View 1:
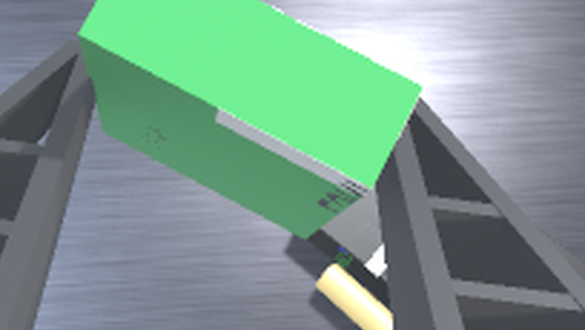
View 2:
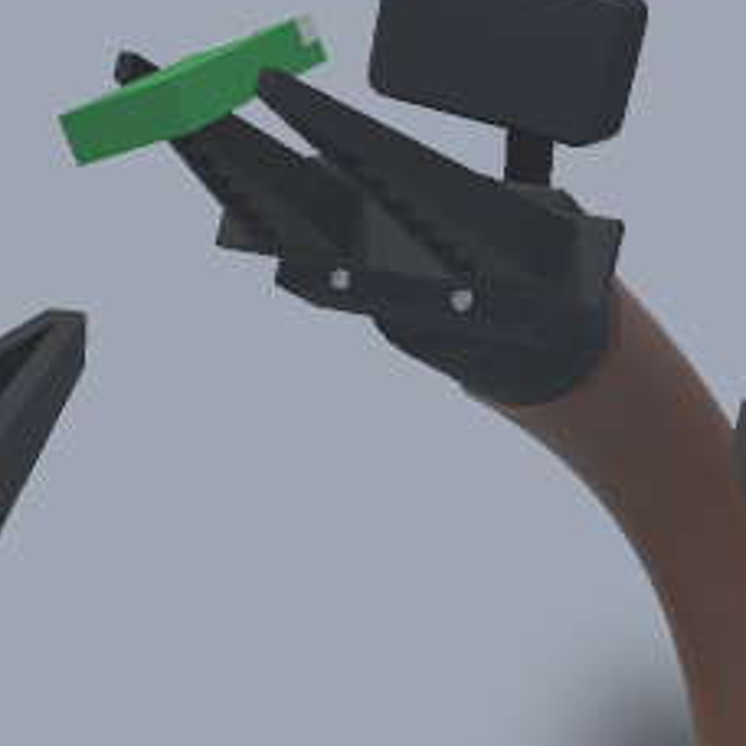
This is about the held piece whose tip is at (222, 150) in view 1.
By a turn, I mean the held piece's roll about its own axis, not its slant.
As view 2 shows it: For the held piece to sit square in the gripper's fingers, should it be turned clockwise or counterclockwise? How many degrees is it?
21 deg clockwise
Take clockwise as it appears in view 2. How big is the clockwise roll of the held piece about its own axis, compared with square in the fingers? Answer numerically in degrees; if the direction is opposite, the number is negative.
-21
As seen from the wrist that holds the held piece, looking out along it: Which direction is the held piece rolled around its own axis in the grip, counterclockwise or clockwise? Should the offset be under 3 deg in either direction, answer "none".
clockwise
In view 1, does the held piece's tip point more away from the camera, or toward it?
away
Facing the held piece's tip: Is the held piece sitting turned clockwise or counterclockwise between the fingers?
counterclockwise
